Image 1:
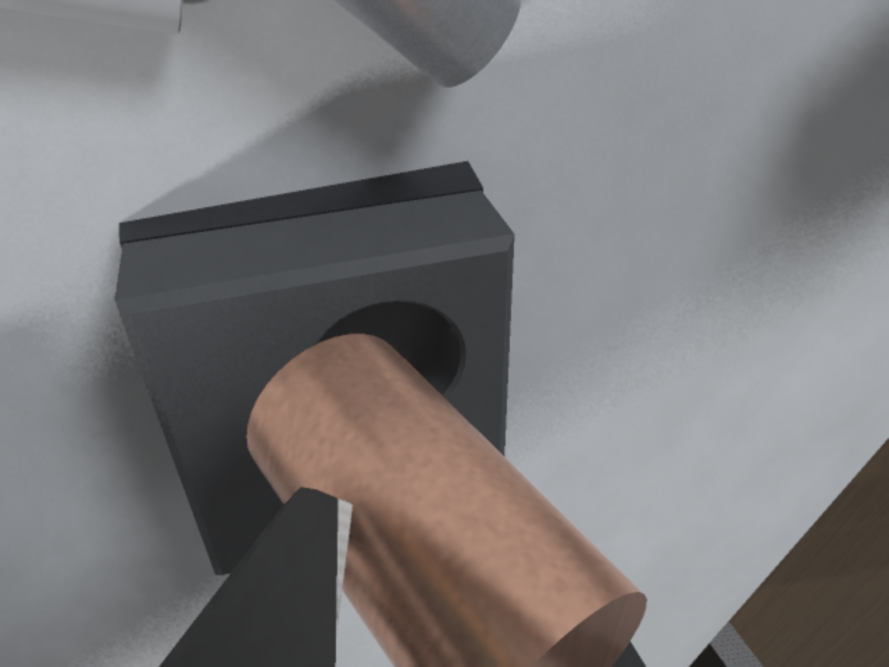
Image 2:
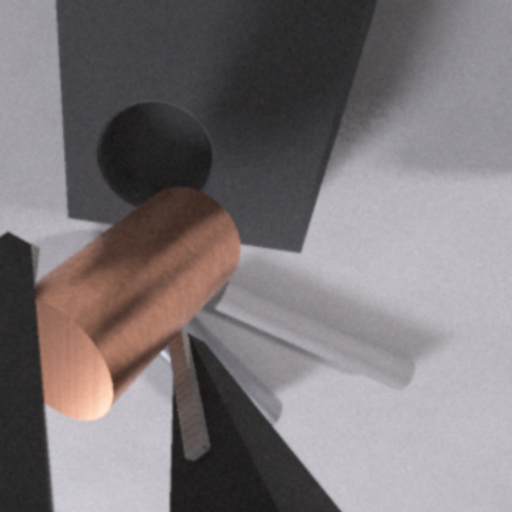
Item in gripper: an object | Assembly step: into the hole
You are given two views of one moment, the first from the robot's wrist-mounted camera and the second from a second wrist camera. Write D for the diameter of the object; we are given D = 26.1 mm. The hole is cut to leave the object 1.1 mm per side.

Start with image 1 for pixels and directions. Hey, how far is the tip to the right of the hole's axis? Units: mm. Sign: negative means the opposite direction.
-10.7

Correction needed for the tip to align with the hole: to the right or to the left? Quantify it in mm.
10.7 mm right

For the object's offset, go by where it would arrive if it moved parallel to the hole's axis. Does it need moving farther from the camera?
Yes.

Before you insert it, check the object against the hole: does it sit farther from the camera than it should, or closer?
Closer

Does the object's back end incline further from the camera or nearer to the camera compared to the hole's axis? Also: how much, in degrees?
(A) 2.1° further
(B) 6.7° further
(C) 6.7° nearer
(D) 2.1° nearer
B

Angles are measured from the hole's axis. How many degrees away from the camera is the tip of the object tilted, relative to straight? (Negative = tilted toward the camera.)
-6.7°
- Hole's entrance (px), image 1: (387, 369)
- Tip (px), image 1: (329, 408)
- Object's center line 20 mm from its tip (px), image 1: (404, 497)
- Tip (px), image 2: (187, 240)
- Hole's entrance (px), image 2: (154, 159)
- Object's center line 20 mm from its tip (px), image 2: (142, 281)
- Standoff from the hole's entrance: 17.6 mm
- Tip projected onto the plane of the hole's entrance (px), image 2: (198, 200)
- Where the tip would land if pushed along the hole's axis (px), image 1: (313, 339)
